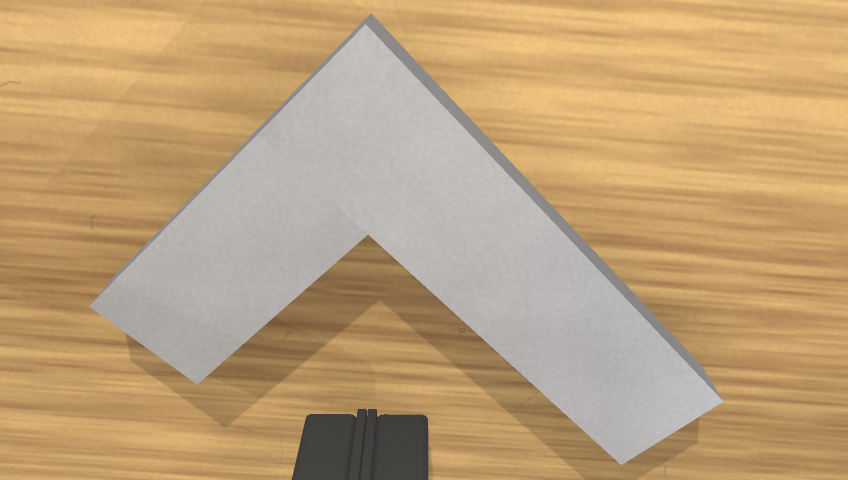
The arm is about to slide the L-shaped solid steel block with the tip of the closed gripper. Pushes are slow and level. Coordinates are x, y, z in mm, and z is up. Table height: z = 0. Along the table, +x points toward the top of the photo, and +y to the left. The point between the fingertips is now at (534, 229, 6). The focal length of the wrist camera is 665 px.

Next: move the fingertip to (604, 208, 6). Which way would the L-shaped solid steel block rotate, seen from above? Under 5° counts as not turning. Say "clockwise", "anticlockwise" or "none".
anticlockwise
